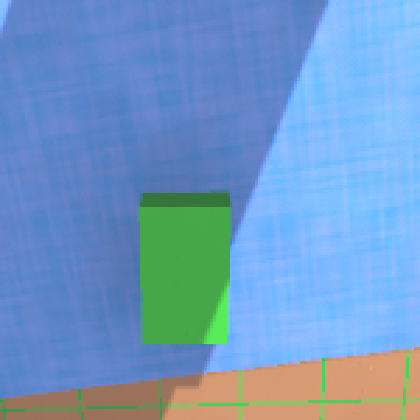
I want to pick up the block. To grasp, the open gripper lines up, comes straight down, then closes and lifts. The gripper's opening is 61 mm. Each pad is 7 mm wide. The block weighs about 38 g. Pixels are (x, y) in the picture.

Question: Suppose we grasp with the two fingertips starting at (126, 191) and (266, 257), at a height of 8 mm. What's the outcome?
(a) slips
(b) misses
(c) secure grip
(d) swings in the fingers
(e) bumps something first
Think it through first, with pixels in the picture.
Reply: Way in: clear.
The fingers overlap it by 14 mm from their tips.
Width at the pads: 39 mm
Once gripped, the pads press on it about 10° from head-on.
Weight: about 38 g
Center of mass: (184, 268), 20 mm horizontally from the middle of where it's gripped
The pads can hold that.
Answer: c
